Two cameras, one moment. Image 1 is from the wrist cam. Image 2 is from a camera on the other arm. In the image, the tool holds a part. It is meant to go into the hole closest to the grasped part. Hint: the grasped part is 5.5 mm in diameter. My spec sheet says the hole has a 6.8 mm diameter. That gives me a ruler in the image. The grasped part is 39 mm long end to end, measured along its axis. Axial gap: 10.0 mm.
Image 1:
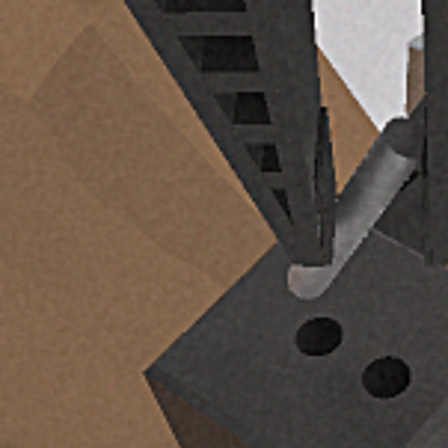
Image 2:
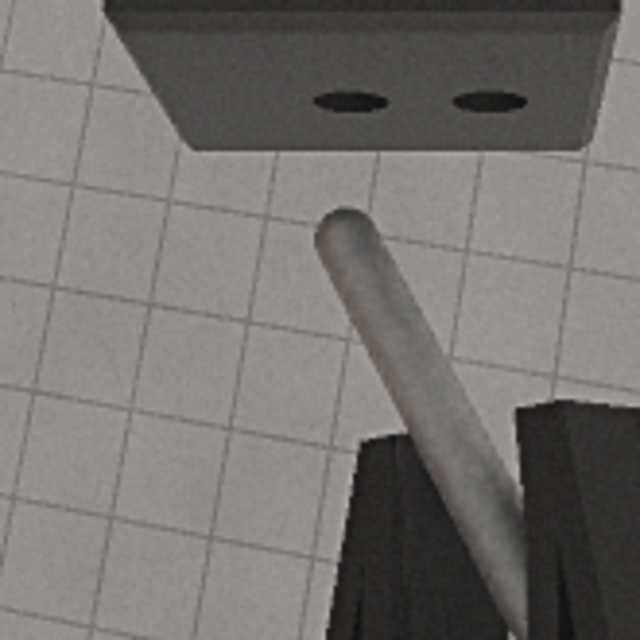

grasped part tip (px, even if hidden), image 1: [302, 287]
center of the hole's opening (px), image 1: [319, 336]
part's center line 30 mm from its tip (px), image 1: [378, 178]
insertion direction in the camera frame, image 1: [0.10, 0.66, 0.74]
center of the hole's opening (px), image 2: [350, 102]
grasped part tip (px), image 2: [332, 213]
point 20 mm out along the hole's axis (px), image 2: [343, 334]
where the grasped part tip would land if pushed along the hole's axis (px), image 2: [336, 100]
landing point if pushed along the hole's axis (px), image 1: [315, 330]
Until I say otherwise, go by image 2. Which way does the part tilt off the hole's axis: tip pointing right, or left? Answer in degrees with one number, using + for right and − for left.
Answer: -28
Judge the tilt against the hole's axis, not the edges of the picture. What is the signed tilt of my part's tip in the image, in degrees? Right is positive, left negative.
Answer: -28°
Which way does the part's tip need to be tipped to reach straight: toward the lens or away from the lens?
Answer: Toward the lens, by 13°.
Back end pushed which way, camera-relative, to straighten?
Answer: Away from the camera.
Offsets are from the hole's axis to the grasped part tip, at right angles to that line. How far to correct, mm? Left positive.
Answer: -1 mm
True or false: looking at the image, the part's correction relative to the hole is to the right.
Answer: True
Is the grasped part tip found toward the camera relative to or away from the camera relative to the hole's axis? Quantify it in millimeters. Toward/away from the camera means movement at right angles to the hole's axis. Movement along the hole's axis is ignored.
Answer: 0 mm
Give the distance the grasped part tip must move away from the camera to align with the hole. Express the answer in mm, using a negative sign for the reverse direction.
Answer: 0
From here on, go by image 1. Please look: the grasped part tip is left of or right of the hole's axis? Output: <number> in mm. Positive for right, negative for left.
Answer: 0
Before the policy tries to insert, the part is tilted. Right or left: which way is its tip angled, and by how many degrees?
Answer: Left, 24 degrees
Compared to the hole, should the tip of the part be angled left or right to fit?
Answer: Right.
